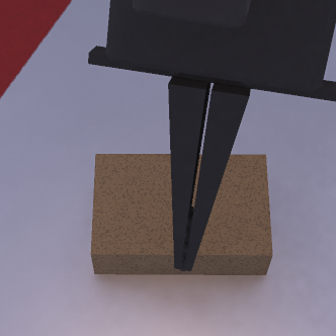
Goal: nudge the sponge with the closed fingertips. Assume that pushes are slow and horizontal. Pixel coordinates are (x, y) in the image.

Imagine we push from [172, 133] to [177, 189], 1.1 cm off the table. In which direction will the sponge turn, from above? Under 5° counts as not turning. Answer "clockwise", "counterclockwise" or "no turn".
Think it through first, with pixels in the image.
In the image, it goes mostly down.
The center of mass is at [180, 214].
The push's line passes through the center of mass.
Pushing down, through the center of mass, slides it with almost no turn.
Answer: no turn
